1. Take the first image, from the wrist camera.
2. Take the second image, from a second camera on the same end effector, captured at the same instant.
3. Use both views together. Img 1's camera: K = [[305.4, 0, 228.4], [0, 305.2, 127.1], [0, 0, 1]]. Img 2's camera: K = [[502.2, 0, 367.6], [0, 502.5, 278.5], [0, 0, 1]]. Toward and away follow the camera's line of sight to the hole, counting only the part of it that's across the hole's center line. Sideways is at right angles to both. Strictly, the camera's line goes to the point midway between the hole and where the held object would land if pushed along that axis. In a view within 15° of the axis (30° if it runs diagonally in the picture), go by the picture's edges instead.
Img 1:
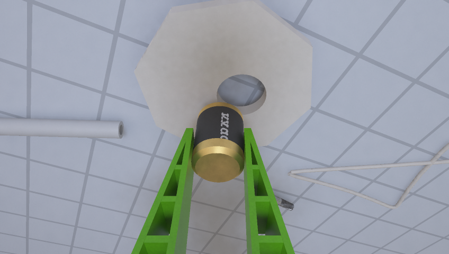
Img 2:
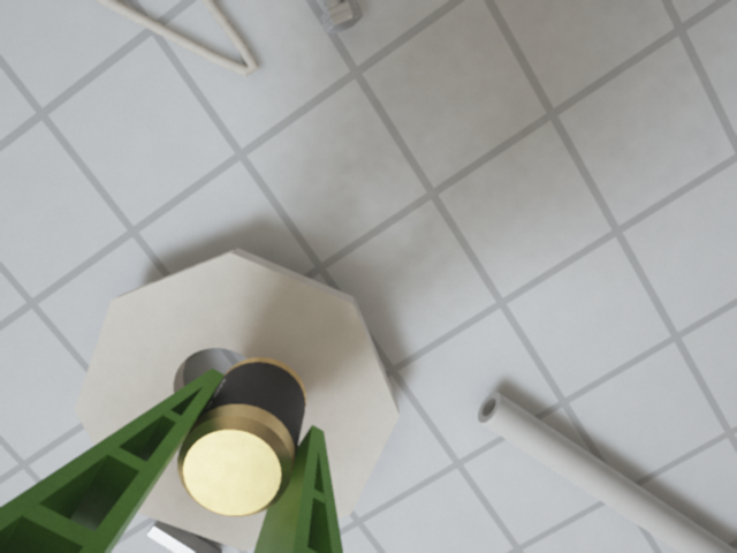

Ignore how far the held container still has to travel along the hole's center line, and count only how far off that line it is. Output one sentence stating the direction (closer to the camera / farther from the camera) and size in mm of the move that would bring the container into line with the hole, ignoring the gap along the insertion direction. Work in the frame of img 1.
Move it 9.1 mm closer to the camera.
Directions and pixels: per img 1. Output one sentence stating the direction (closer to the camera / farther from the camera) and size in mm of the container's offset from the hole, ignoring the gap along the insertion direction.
The container is 9.1 mm farther from the camera.
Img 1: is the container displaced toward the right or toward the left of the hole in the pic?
toward the left
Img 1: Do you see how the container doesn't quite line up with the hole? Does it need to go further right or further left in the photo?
It needs to go further right.
